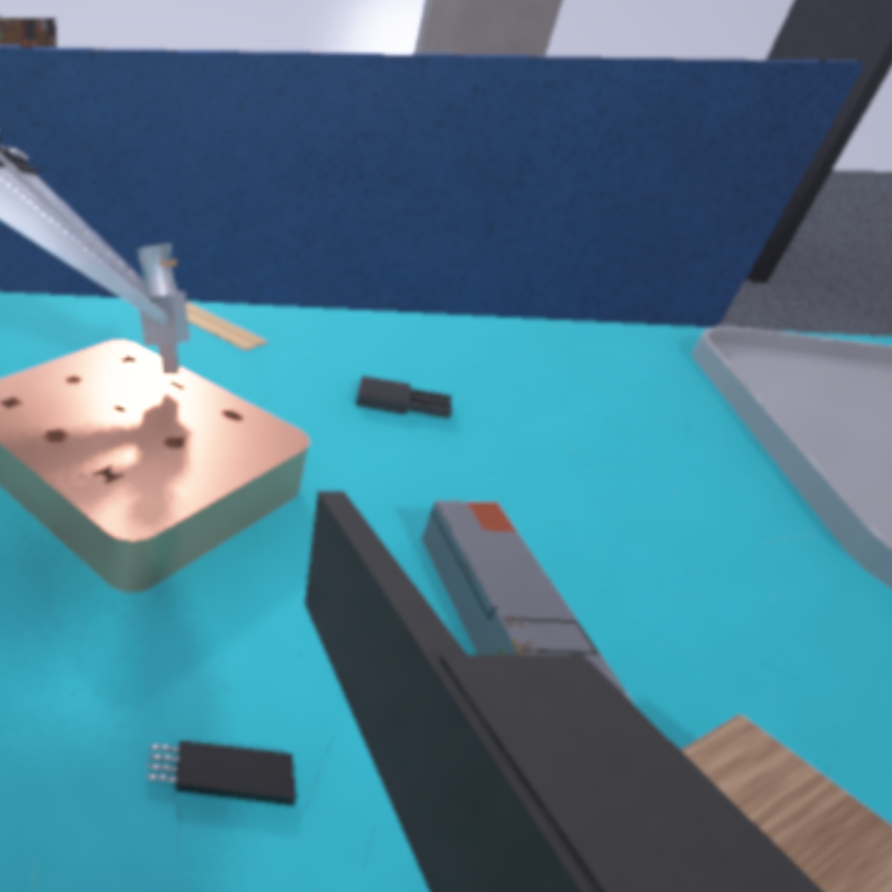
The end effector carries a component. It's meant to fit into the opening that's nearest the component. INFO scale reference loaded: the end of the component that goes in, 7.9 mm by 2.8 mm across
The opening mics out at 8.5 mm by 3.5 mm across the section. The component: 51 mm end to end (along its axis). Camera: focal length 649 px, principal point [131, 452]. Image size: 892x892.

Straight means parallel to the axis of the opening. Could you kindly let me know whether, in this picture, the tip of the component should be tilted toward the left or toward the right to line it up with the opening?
The tip should be tilted toward the left.
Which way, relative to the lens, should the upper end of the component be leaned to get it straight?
Toward the lens
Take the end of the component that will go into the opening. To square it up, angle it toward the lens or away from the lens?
Away from the lens
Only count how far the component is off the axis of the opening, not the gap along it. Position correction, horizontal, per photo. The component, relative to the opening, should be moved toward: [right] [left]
Right
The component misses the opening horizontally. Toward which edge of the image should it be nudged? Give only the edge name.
right
